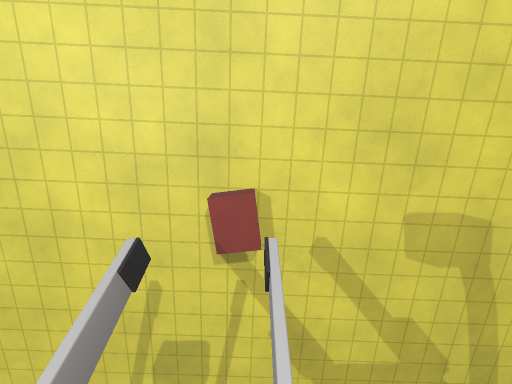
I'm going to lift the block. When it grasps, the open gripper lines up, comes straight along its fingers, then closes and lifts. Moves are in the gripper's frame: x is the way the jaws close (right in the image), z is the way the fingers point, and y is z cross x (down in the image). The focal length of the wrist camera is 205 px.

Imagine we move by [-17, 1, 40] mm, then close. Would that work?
No.

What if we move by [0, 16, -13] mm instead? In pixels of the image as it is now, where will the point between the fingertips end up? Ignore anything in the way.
[205, 288]

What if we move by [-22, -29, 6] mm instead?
[147, 195]

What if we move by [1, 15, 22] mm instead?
[217, 234]

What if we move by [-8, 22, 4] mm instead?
[198, 265]

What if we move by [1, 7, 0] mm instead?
[208, 256]

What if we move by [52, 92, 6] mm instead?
[288, 312]

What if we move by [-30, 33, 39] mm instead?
[182, 232]
